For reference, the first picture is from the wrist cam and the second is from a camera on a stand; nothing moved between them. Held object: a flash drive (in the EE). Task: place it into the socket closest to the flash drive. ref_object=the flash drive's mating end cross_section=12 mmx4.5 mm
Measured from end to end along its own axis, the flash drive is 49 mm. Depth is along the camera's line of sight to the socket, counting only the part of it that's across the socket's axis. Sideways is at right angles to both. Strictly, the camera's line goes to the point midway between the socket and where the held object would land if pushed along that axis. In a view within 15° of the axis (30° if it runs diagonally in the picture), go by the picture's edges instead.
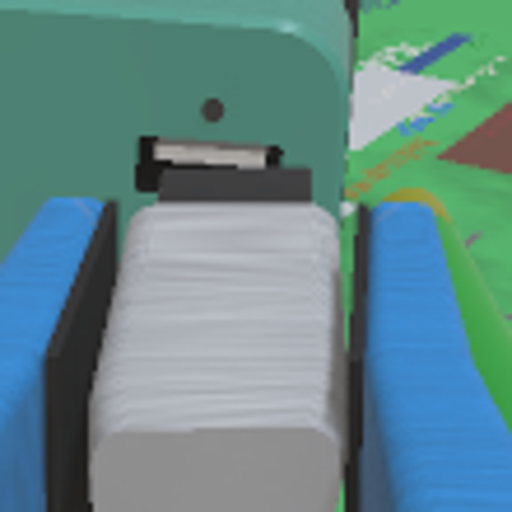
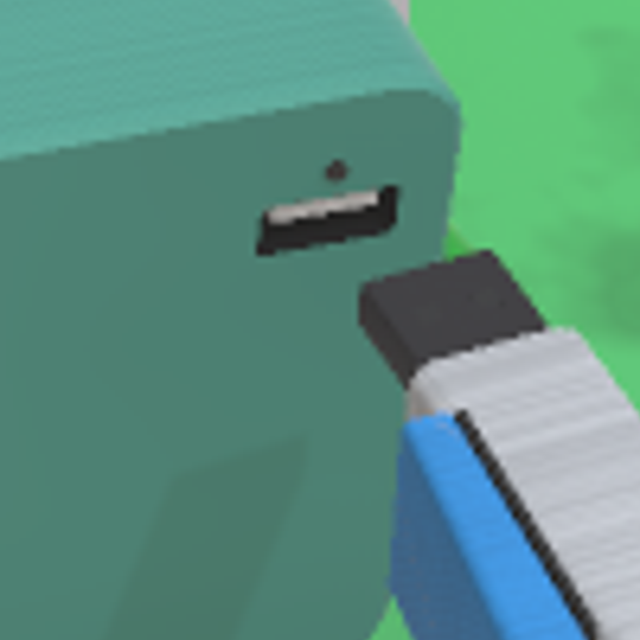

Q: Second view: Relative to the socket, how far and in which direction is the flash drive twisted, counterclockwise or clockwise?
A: It's twisted 4° counterclockwise.

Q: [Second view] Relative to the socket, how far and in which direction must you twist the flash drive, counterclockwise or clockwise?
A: Twist it 4° clockwise.

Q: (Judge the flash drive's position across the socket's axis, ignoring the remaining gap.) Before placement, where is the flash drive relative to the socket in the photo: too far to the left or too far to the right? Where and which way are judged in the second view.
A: It's too far to the right.

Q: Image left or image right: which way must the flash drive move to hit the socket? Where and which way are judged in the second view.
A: Image left

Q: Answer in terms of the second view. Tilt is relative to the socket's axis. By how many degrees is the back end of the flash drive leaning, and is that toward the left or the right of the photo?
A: 2°, toward the right.
